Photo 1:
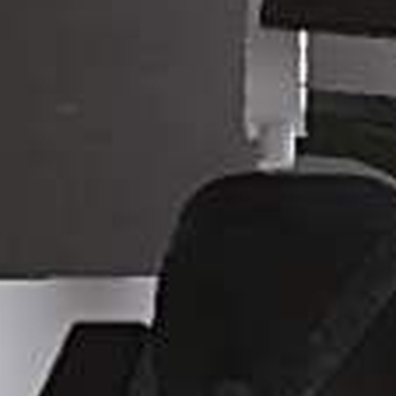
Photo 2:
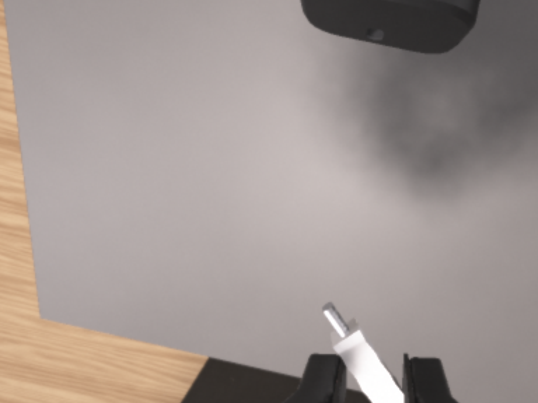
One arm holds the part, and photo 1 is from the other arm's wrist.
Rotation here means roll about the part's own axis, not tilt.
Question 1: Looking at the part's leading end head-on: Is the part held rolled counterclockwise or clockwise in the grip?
counterclockwise
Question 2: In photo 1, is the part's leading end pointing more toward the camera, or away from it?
toward
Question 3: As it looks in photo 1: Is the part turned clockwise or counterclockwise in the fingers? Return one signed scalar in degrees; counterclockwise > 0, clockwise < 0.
11
